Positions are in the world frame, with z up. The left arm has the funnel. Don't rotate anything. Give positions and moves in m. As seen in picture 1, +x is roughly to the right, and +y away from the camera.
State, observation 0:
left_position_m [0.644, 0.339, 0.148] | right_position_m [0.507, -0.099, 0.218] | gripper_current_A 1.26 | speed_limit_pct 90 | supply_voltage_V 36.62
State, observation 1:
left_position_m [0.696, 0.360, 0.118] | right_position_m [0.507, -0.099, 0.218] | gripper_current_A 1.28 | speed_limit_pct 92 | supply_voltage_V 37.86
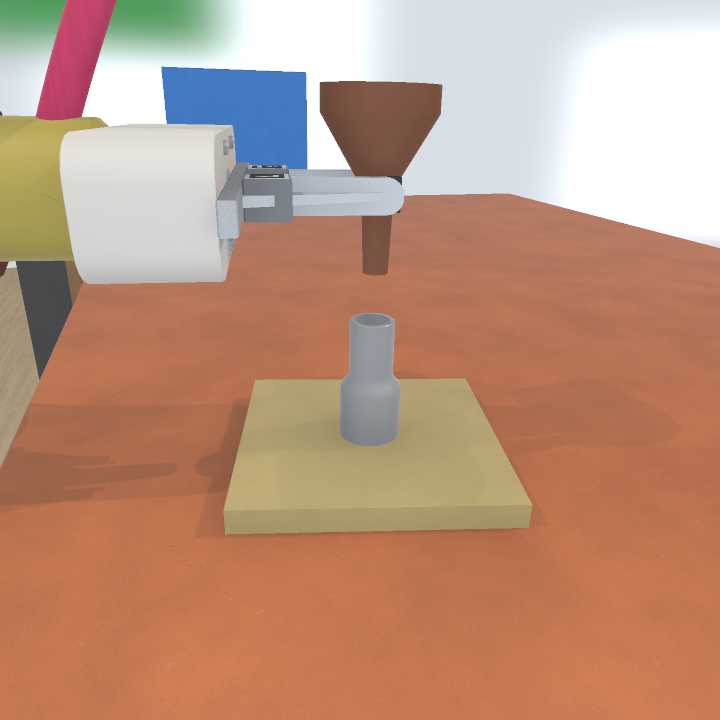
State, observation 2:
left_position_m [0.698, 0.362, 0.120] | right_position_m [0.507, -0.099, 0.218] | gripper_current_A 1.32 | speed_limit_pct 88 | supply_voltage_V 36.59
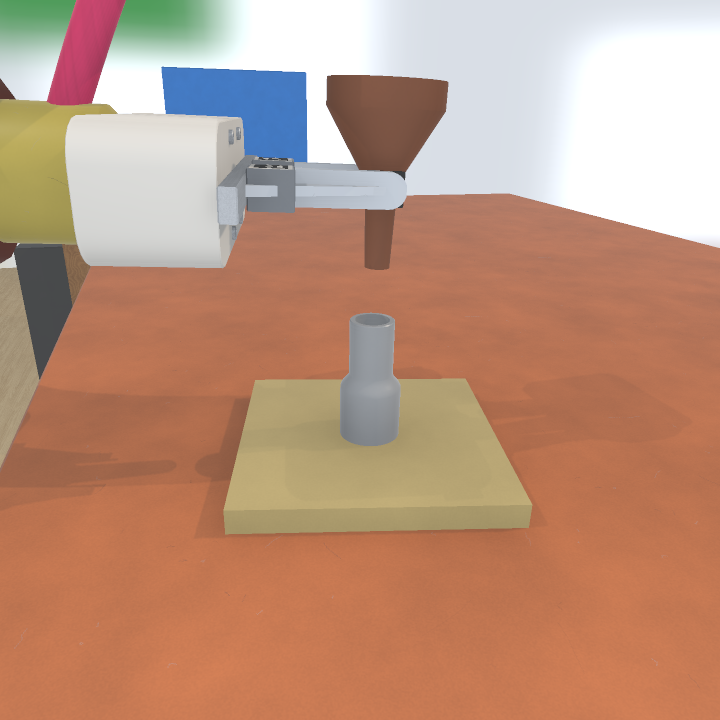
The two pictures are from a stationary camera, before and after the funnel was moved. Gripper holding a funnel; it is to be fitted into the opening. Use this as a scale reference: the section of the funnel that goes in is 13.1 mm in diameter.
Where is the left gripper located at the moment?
[0.698, 0.362, 0.120]
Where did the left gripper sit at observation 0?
[0.644, 0.339, 0.148]
